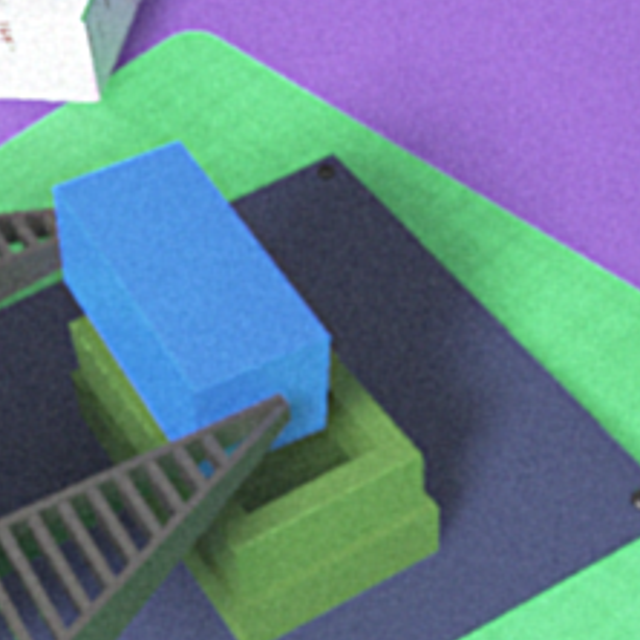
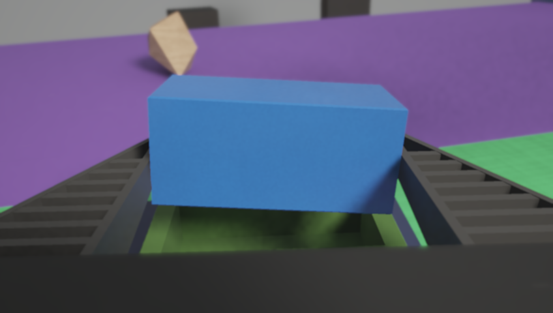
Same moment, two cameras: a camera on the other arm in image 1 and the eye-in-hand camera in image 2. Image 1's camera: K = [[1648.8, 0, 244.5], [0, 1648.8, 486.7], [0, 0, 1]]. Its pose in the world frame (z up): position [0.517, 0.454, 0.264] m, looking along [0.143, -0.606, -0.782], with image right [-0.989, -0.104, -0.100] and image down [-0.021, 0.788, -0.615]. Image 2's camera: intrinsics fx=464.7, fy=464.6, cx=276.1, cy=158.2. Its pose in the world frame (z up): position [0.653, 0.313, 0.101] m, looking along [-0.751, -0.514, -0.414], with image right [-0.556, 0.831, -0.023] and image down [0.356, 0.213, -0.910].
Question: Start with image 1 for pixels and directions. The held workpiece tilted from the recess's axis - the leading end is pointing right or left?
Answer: Left
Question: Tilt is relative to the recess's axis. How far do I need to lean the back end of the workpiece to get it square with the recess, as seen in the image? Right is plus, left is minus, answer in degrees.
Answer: -5°
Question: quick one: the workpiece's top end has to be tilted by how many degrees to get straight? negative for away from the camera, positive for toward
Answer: -3°
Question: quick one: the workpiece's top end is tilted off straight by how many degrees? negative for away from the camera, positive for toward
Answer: +3°
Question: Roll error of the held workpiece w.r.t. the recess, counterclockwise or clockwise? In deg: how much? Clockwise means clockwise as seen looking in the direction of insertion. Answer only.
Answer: Clockwise, 1°
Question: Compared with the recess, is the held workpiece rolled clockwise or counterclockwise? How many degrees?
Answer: Clockwise, 1°
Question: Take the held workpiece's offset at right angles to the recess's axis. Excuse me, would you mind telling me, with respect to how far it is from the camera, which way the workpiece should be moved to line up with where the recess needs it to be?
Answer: Farther from the camera
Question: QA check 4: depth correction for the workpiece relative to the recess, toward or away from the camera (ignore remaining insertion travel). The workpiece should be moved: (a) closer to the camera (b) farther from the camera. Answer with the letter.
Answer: b
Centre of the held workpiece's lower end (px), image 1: [190, 352]
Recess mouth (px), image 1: [236, 384]
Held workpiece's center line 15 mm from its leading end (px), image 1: [187, 295]
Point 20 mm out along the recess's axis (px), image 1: [225, 310]
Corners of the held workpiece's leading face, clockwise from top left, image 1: [65, 281], [183, 236], [324, 427], [197, 483]
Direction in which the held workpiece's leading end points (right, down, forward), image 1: [0.00, 0.59, 0.81]
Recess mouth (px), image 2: [272, 220]
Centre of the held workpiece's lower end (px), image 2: [272, 187]
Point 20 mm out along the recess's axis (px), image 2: [269, 153]
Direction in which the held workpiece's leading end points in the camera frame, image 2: [-0.05, 0.94, 0.35]
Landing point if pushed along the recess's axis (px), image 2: [274, 236]
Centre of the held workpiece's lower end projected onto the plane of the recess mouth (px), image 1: [200, 404]
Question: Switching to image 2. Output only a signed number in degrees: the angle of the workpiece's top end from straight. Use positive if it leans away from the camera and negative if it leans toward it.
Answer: 4
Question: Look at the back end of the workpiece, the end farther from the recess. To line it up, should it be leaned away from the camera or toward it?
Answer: Toward it
